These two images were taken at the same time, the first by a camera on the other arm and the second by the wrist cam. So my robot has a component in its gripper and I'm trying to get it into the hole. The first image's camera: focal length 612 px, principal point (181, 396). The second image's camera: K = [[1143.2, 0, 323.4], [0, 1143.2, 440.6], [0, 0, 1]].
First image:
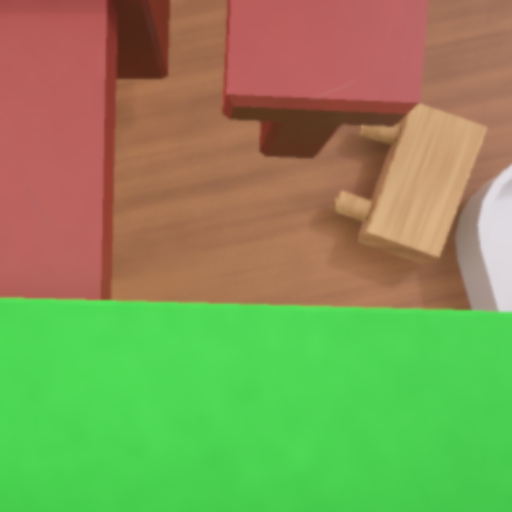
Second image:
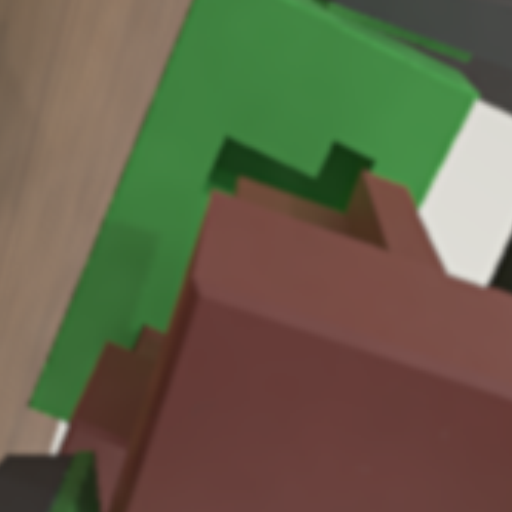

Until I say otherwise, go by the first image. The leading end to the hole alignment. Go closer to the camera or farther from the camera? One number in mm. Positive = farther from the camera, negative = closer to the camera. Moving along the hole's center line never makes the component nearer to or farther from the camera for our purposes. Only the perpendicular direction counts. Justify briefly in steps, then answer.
The first image: leading end at (303, 136), hole at (279, 314)
The second image: leading end at (304, 232), hole at (279, 195)
Let g be the gap along the axis, d the offset away from the first image's camera, and s the offset to the right in the first image
s ≈ 2.6 mm
In the first image it looks 29.5 mm out along the axis: 1.0 g - 0.05 d = 29.5
In the second image it looks 5.1 mm across the axis (right is positive): -0.92 d + 0.4 s = 5.1
Solving: g = 29.3 mm, d = -4.4 mm
So: 4.4
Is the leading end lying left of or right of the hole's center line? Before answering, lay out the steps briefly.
Leading end at (303, 136), hole at (279, 314)
Gap along the axis ≈ 29.4 mm
Pushed straight in, it lands at (294, 314)
Its miss has a component of 14.8 px right
Scale that way ≈ 5.79 px/mm
Offset = 14.8 / 5.79 = 2.6 mm
So: right
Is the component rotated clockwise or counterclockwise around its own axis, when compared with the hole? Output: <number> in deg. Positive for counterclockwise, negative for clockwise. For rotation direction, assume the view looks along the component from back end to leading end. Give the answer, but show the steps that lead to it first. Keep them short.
Across its leading end, its midline runs from (226, 133) to (379, 140)
Matched to the hole, that would run from (226, 135) to (381, 138)
So it's rolled about 6° counterclockwise
So: 6
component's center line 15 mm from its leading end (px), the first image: (308, 41)
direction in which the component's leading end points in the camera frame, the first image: [-0.04, 0.99, 0.11]
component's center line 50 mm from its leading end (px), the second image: (313, 324)
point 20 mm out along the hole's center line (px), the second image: (277, 219)
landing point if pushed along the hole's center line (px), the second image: (305, 195)
